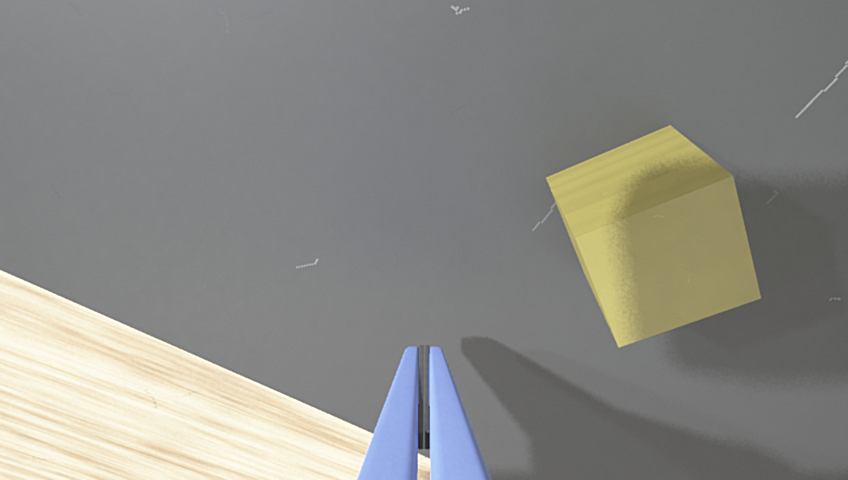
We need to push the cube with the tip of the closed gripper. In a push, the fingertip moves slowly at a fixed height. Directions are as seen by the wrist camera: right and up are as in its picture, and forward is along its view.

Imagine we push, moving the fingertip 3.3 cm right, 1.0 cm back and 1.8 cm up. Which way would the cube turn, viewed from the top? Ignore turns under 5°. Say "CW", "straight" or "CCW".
straight

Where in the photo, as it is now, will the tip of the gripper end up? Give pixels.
(603, 269)
